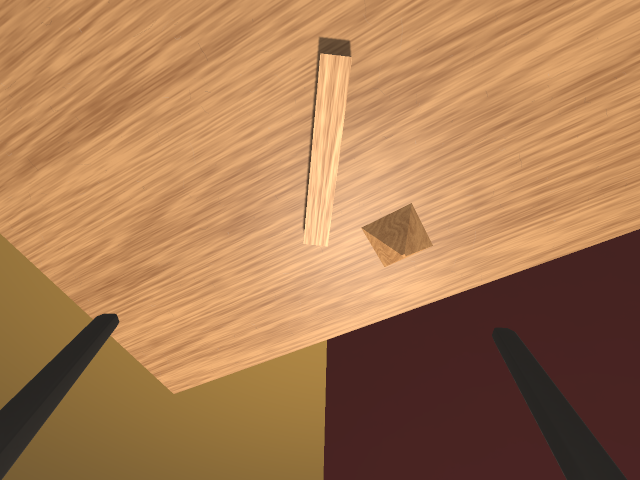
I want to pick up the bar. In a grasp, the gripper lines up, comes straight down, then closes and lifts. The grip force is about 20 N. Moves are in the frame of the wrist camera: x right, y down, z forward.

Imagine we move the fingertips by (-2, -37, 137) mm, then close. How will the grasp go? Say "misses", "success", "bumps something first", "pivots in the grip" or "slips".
misses

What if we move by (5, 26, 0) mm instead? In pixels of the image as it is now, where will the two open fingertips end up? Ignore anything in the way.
(134, 410) and (509, 427)
